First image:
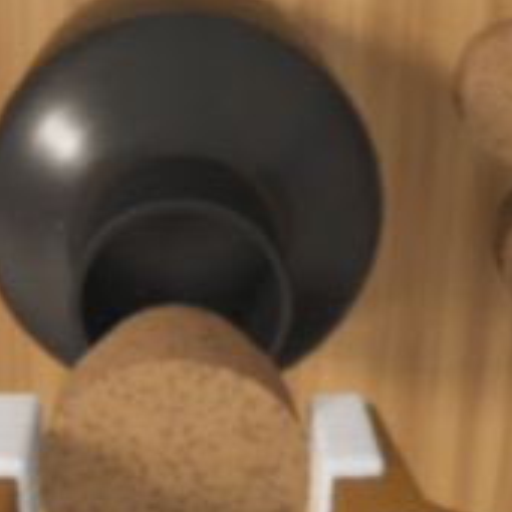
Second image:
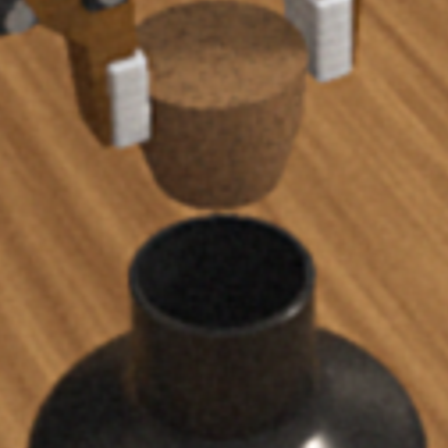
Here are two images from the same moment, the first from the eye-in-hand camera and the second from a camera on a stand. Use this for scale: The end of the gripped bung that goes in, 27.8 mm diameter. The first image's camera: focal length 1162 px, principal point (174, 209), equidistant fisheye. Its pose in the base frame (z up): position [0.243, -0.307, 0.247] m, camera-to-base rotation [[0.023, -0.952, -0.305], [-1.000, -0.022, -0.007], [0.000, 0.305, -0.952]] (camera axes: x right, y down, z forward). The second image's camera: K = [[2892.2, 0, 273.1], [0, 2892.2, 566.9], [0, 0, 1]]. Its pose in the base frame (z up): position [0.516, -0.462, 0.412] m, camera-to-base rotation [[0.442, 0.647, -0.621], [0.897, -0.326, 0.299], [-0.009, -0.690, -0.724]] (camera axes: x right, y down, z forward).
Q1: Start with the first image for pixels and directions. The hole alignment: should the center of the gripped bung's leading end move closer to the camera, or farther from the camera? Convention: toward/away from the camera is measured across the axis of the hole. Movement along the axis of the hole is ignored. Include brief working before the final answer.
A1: The first image: leading end at (175, 382), hole at (180, 308)
The second image: leading end at (218, 171), hole at (221, 271)
Let g be the gap along the axis, d the offset away from the first image's camera, and s the offset to the right in the first image
s ≈ -0.7 mm
In the first image it looks 9.2 mm out along the axis: 0.38 g + 0.92 d + 0.01 s = 9.2
In the second image it looks 16.3 mm out along the axis: 0.76 g + 0.58 d - 0.29 s = 16.3
Solving: g = 19.8 mm, d = 1.8 mm
So: closer
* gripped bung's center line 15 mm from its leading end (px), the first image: (175, 444)
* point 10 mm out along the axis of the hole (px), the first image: (181, 337)
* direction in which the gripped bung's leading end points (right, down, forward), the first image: [0.01, -0.33, 0.94]
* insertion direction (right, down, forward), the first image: [0.00, -0.30, 0.95]
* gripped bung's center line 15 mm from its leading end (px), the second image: (215, 94)
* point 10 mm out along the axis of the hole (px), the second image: (220, 225)
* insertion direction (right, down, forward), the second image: [0.01, 0.69, 0.72]
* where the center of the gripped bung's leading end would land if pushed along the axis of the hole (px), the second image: (220, 264)
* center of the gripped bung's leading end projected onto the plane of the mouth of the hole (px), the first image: (175, 319)

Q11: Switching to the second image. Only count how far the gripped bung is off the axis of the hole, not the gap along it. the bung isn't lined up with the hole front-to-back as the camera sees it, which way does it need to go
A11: forward, toward the camera

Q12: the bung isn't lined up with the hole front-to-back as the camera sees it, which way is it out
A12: back, away from the camera
